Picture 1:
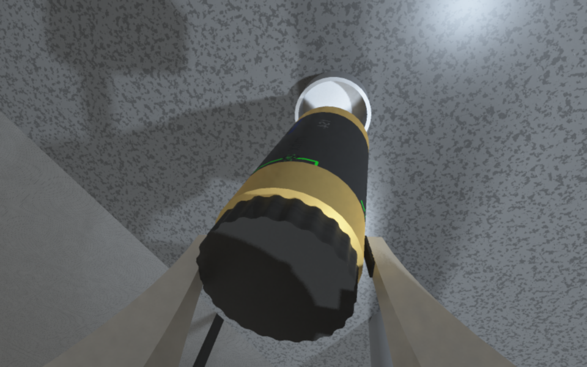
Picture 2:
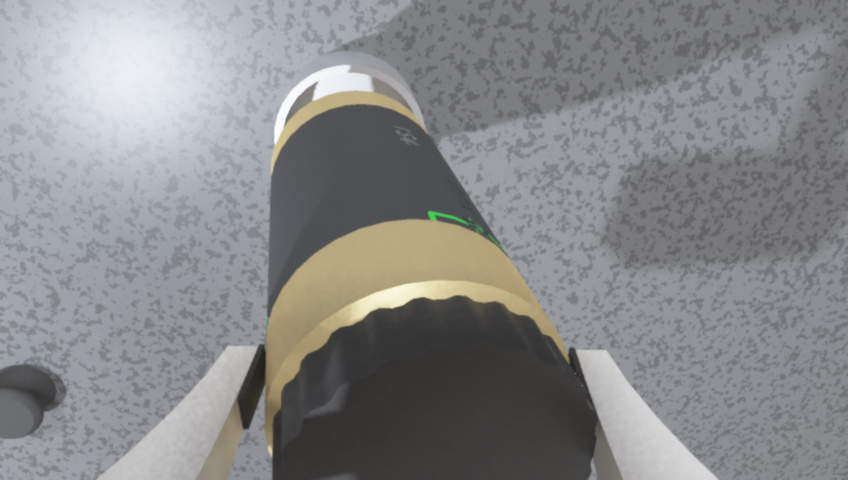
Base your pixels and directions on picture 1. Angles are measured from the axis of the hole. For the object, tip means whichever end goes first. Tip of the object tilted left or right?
Right

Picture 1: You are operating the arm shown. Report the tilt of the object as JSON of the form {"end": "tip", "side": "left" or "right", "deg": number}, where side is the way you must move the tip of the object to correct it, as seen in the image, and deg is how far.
{"end": "tip", "side": "left", "deg": 4}

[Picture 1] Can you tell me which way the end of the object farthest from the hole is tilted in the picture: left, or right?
Left

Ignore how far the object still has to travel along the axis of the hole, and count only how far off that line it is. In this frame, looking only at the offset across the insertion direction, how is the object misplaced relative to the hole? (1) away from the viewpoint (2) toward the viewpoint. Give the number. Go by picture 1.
1
